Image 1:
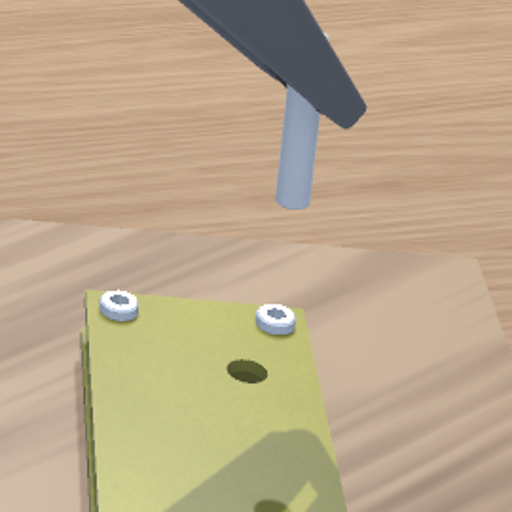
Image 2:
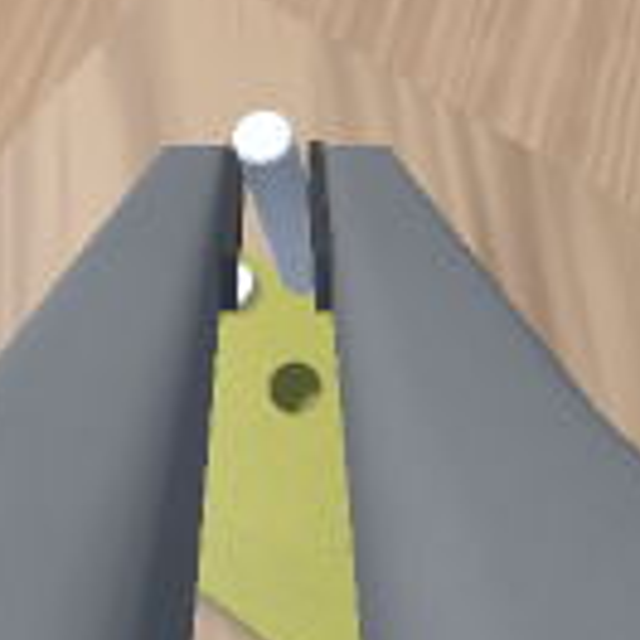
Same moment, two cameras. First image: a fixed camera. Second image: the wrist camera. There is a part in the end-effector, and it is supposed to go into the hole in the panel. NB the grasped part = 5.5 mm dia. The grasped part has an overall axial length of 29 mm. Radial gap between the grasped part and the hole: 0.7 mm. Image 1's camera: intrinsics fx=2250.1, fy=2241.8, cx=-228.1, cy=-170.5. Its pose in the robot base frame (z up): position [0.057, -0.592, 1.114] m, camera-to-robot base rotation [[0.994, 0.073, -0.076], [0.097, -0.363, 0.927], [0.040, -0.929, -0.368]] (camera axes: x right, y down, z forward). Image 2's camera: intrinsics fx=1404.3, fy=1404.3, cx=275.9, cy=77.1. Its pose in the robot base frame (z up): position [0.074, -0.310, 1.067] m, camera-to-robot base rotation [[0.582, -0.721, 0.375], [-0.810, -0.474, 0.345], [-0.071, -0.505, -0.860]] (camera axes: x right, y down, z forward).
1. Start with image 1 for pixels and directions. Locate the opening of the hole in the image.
[247, 371]

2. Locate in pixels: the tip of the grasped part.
[292, 203]

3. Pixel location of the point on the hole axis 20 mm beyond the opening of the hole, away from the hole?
[261, 268]

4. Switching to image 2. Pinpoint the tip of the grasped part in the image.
[305, 272]

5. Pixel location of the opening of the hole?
[295, 388]

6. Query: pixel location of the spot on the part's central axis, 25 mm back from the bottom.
[270, 158]

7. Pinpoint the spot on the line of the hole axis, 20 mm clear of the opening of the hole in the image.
[284, 332]

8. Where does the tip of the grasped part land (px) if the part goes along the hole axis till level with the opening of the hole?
[319, 375]

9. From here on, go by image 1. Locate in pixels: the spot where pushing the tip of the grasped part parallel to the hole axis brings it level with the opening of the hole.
[266, 378]

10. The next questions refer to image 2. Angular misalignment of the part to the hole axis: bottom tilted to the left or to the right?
right

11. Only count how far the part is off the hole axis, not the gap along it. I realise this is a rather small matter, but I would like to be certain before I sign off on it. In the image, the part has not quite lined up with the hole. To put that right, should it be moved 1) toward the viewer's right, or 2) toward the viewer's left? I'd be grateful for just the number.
2

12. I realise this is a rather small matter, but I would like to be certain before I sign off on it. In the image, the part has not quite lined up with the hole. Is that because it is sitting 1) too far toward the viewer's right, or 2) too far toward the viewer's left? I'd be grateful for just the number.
1

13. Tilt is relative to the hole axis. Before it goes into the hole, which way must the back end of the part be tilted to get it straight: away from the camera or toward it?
The back end must be tilted 2.6° toward the camera.

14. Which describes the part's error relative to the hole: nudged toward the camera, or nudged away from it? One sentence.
It's nudged away from the camera.
